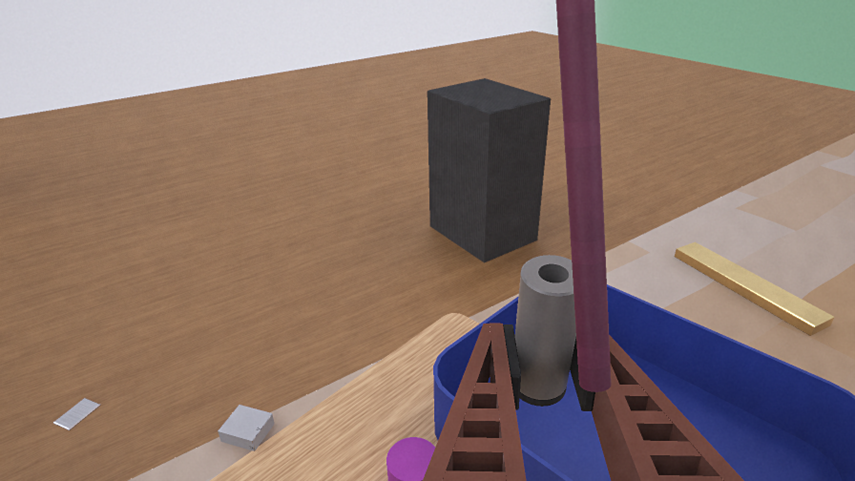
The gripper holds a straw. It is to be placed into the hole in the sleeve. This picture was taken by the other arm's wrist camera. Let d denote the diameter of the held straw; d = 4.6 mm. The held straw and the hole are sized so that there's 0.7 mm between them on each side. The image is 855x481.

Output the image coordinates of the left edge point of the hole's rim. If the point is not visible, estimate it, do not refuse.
(538, 270)

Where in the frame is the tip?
(595, 383)

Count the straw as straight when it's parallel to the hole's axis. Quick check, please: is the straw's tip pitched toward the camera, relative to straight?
Yes

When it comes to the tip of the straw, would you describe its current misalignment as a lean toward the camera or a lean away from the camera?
Toward

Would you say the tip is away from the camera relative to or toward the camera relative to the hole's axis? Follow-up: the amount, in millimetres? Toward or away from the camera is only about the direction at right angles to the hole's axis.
toward, 28 mm

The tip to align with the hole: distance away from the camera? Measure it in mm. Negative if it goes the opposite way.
28

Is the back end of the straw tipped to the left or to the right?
left

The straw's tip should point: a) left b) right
a

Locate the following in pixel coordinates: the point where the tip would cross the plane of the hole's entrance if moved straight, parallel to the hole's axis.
(592, 396)

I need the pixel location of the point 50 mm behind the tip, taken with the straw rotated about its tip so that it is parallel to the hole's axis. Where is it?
(673, 44)

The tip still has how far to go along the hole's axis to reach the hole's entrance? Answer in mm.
3 mm

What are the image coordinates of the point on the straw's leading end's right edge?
(611, 384)

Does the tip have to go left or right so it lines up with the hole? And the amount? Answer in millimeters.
left, 10 mm

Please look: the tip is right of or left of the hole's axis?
right

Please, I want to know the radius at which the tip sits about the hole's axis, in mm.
30 mm
